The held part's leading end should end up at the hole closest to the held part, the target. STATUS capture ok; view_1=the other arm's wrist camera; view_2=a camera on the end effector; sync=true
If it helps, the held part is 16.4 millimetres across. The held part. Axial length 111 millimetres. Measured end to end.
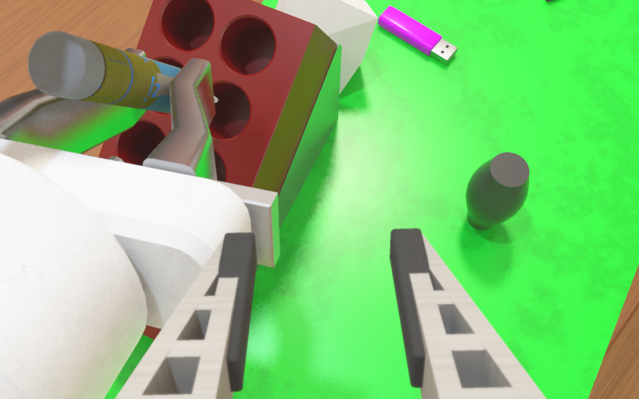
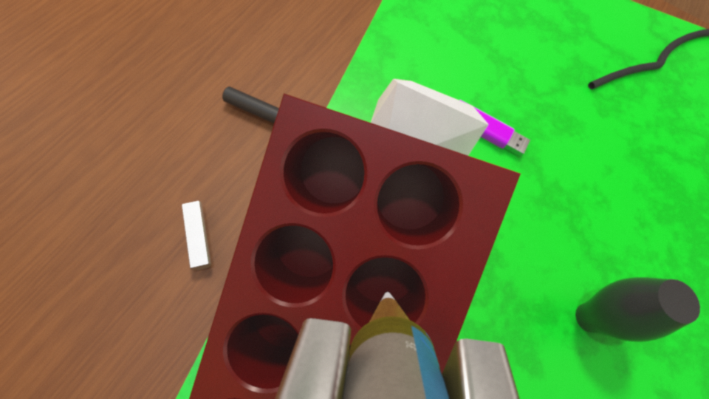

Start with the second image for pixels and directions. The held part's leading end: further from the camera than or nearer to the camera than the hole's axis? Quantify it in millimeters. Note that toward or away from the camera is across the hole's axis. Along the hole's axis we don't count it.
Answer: nearer, 3.7 mm
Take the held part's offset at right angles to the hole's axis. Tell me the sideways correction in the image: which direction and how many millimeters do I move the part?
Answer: Left, 0.7 mm
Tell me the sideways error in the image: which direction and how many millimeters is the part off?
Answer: Right, 0.7 mm
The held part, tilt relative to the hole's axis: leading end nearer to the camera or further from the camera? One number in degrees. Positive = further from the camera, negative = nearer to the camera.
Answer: 0
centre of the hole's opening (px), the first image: [222, 110]
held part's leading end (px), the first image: [216, 100]
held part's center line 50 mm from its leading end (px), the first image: [162, 87]
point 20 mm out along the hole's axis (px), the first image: [204, 107]
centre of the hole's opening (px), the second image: [385, 297]
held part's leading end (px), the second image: [387, 295]
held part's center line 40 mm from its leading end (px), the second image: [392, 367]
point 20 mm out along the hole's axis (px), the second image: [386, 324]
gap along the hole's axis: 8.9 mm
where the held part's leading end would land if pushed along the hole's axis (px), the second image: [386, 285]
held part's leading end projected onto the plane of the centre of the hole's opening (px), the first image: [223, 102]
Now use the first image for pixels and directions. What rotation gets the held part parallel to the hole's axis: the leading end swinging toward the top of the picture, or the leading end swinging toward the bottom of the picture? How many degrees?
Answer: 0 degrees
